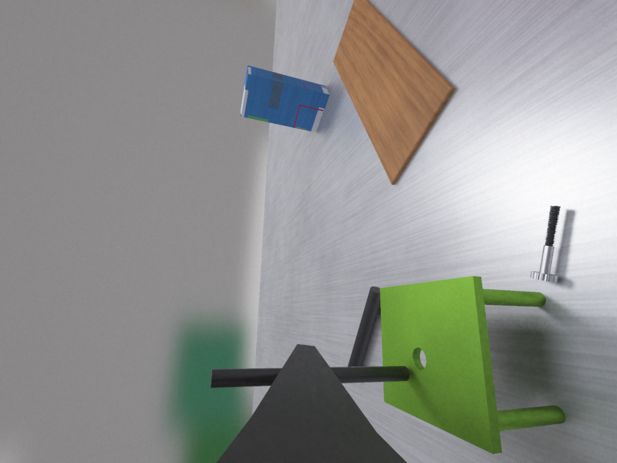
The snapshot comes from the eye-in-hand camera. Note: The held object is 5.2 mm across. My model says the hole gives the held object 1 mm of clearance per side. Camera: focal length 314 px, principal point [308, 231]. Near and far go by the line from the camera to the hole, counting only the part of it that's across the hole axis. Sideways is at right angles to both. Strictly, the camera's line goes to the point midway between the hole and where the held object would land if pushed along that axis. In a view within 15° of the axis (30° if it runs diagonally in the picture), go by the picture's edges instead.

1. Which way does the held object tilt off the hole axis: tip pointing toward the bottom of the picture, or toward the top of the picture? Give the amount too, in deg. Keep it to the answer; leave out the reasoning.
0.8° down
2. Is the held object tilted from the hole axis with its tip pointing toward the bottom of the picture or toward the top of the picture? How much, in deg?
0.8° down
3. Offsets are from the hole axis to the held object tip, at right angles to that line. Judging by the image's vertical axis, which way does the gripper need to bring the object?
Up
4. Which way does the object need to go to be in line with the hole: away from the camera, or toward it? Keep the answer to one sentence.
It needs to go toward the camera.
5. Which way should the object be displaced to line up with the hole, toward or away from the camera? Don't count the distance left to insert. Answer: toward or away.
toward
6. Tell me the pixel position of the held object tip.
[405, 373]
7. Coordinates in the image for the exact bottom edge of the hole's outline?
[420, 369]
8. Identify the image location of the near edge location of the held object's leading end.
[409, 373]
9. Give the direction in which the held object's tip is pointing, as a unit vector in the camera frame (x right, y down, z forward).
[0.94, 0.12, 0.31]
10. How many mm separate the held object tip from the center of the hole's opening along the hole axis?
1 mm
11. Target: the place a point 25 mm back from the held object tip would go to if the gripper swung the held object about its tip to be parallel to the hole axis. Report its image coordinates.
[343, 376]
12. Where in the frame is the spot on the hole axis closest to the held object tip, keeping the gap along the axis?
[415, 358]
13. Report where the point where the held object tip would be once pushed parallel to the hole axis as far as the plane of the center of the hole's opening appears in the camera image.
[408, 373]
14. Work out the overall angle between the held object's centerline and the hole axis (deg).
0.9
